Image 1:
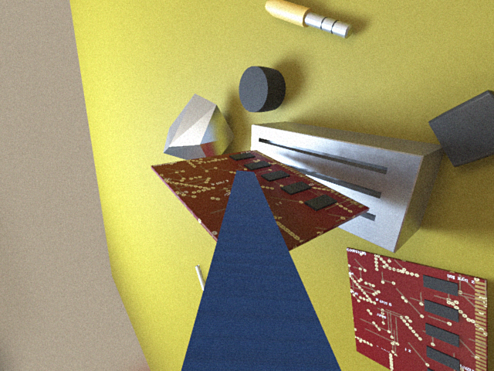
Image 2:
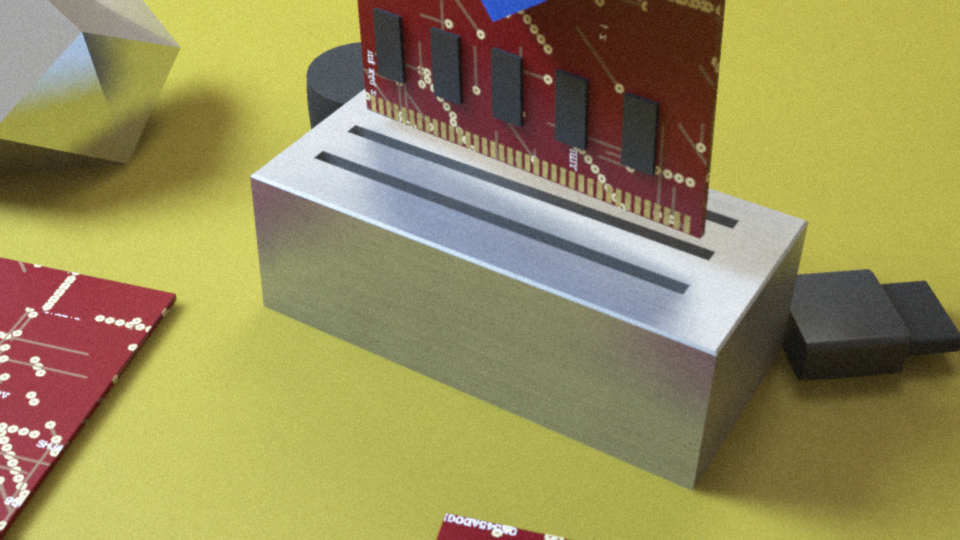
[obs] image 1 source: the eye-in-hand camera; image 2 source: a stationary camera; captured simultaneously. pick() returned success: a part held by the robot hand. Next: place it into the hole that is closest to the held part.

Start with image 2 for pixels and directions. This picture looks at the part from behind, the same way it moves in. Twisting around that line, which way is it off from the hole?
Clockwise.

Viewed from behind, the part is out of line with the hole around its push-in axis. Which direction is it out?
Clockwise

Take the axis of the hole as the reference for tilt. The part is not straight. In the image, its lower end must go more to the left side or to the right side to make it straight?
left
